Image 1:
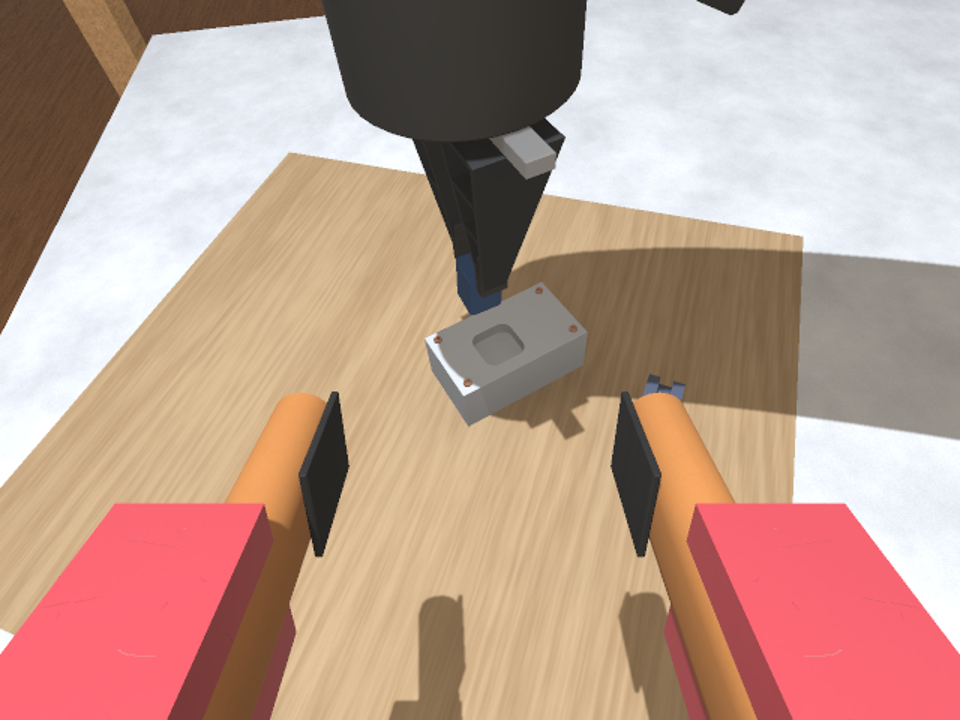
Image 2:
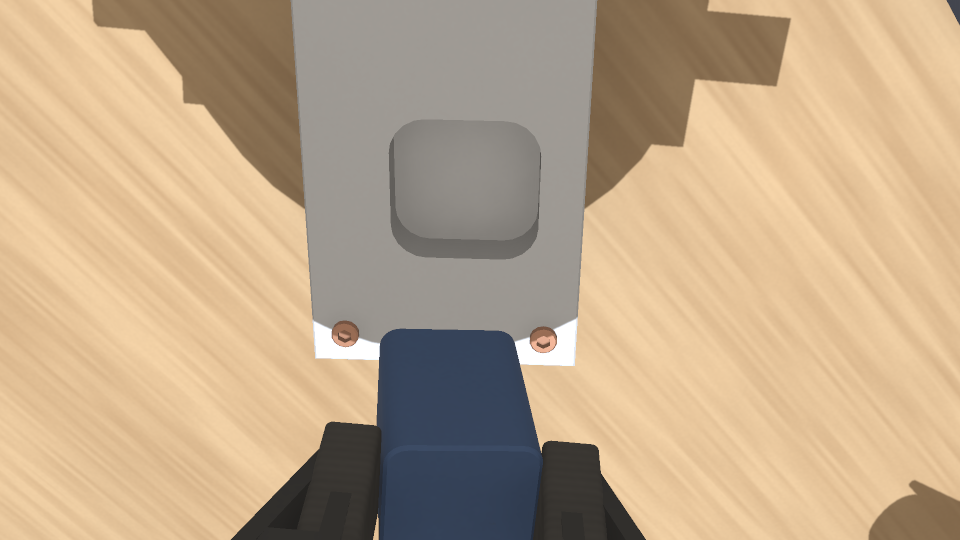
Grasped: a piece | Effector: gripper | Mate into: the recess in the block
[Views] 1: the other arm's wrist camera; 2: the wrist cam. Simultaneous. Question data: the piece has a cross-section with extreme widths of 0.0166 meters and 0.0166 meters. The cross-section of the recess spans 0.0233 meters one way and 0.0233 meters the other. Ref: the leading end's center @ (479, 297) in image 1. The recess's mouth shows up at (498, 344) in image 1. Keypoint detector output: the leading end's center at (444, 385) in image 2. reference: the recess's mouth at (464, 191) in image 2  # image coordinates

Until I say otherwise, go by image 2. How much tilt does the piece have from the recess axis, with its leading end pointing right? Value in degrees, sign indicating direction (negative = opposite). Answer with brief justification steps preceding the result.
Leading end at (444, 385)
20 mm back along its center line: (457, 487)
If it were straight, that would be at (432, 487)
The difference has a component of 24.6 px right
At about 9.22 px/mm, that's 24.6 / 9.22 = 2.7 mm
Its tail end leans asin(2.7 / 20) = 8° that way, so its leading end points left
Answer: -8
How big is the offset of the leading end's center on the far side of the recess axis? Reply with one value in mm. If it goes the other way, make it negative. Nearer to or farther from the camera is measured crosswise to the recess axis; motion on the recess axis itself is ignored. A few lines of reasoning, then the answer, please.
Image 2: leading end at (444, 385), recess at (464, 191)
Image 1: leading end at (479, 297), recess at (498, 344)
Let g be the gap along the axis, d the offset away from image 2's camera, and s the offset to the right in image 2
s ≈ 0.5 mm
In image 2 it looks 24.2 mm out along the axis: 0.4 g + 0.92 d = 24.2
In image 1 it looks 22.4 mm out along the axis: 0.61 g - 0.3 d - 0.73 s = 22.4
Solving: g = 41.4 mm, d = 8.3 mm
Answer: +8.3
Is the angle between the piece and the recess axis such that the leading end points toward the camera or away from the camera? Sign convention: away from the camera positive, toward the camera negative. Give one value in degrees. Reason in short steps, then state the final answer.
If it were straight, the piece would be seen about 34° from end-on
It's seen about 34° from end-on
Its tail end leans 34 - 34 = 0°
Answer: 0
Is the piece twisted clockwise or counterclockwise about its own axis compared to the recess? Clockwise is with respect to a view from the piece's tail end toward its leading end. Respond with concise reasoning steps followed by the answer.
Across its leading end, its midline runs from (377, 384) to (510, 386)
Matched to the recess, that would run from (377, 388) to (510, 382)
So it's rolled about 4° clockwise
Answer: Clockwise
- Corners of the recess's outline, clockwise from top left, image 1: (468, 339), (505, 320), (528, 349), (490, 368)
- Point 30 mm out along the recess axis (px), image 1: (495, 306)
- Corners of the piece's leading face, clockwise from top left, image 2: (380, 326), (516, 329), (504, 440), (375, 439)
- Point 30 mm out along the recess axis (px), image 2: (452, 283)
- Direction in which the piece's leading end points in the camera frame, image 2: [-0.10, -0.46, 0.88]
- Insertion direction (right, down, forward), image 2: [0.04, -0.46, 0.89]
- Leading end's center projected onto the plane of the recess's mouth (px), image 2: (462, 239)
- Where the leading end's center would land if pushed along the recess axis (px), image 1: (484, 350)
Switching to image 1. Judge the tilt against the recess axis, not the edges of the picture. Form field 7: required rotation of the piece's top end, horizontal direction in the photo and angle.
Left, 4°
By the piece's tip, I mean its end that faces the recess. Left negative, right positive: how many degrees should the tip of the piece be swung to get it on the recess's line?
4°
